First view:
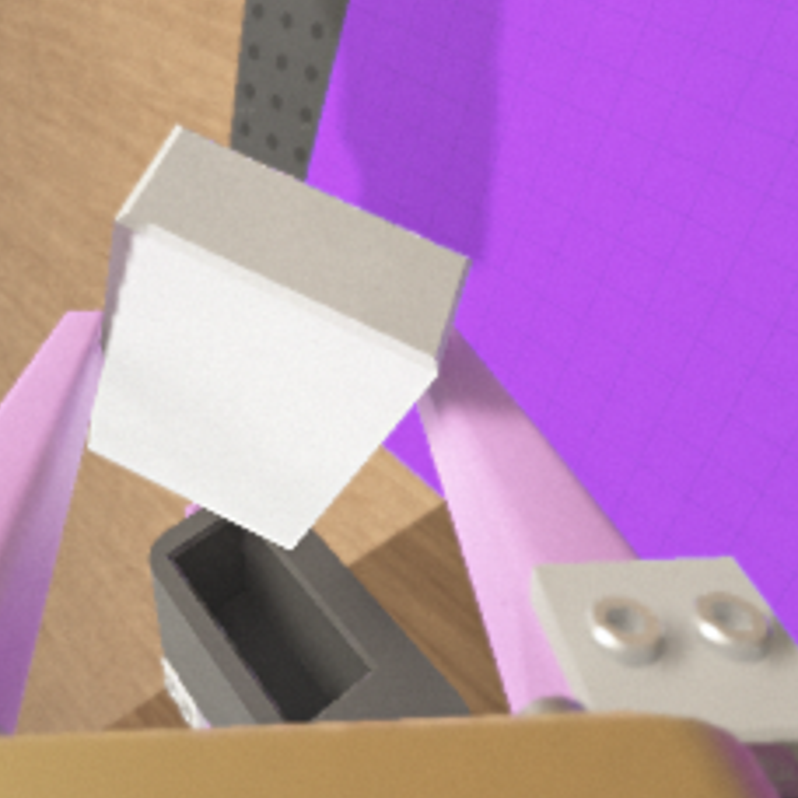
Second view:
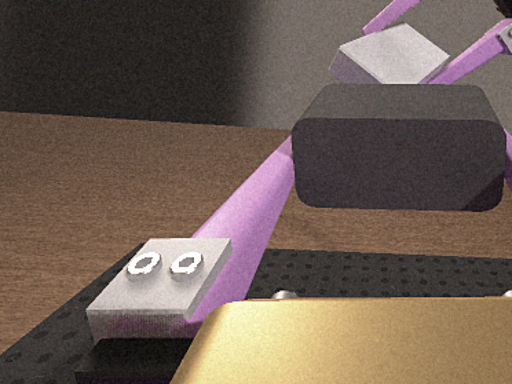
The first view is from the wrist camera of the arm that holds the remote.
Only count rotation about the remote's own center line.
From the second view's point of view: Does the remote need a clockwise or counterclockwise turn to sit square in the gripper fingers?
Clockwise
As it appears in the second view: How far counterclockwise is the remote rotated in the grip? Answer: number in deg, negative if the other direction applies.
25
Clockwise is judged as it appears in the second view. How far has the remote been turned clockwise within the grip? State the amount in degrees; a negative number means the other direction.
-25
